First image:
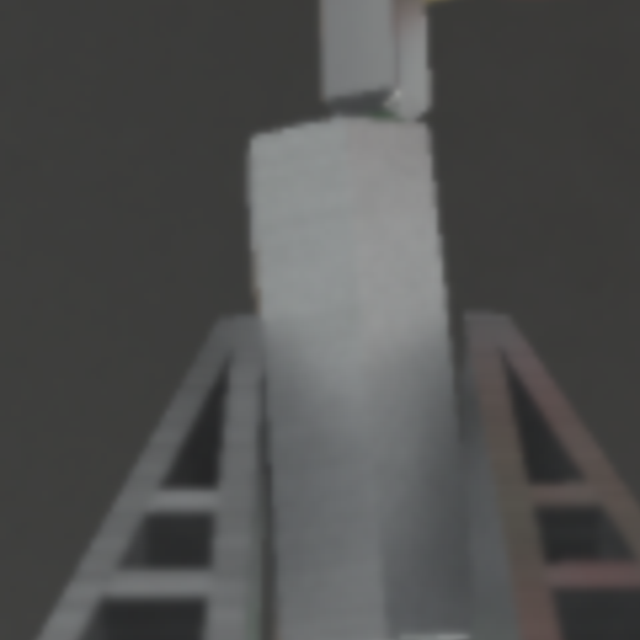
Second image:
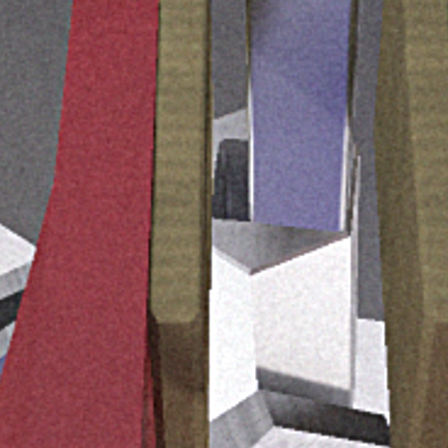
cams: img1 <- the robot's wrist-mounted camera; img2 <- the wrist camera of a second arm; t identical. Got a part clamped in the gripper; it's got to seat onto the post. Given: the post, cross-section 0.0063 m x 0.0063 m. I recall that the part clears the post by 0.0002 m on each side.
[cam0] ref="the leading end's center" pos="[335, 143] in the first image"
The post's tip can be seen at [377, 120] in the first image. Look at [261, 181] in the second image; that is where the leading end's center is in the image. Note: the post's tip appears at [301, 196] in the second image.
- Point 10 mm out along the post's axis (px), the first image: [382, 255]
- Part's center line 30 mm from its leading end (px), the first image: [371, 584]
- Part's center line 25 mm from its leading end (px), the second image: [270, 360]
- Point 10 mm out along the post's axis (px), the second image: [299, 268]
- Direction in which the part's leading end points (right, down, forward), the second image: [-0.04, -0.65, -0.76]
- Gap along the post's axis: 2 mm
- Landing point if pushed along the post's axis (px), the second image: [261, 165]
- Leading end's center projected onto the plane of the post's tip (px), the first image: [335, 115]
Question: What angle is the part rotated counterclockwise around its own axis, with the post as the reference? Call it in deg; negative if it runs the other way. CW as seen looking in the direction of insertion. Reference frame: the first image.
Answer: -1
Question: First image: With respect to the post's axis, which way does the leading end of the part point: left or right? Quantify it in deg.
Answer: Left, 3 degrees
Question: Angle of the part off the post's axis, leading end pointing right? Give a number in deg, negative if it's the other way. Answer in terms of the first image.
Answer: -3
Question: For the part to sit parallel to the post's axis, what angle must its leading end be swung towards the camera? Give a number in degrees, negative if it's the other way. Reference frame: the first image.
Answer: 0
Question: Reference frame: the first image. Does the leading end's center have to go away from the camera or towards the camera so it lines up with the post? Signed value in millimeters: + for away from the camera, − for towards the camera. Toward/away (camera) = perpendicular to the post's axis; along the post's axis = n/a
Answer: 2
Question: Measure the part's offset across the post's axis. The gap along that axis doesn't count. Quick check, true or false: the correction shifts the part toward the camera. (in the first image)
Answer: False
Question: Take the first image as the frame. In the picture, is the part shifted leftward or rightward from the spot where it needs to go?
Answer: It's shifted leftward.
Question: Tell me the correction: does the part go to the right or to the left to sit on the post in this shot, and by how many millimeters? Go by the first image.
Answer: To the right, 3 millimeters
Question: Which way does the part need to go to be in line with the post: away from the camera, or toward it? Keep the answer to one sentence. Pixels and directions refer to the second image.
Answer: It needs to go toward the camera.
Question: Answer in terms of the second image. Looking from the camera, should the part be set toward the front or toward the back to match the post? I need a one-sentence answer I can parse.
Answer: It should be set toward the front.
